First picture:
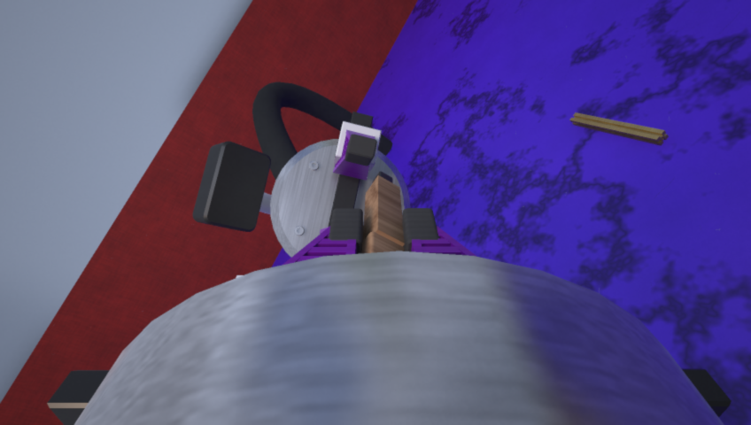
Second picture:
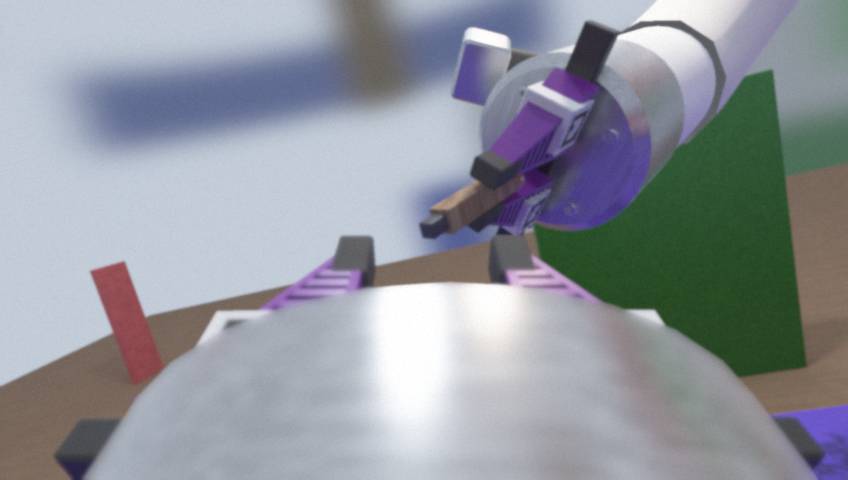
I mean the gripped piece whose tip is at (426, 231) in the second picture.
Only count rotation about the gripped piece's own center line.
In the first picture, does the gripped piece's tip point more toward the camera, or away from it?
away
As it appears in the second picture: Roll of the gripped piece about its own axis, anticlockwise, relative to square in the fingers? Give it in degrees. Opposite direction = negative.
31.9
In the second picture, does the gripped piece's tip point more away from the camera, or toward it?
toward
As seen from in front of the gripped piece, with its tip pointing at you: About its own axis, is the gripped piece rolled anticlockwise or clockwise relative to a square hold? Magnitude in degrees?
anticlockwise, 31.9°
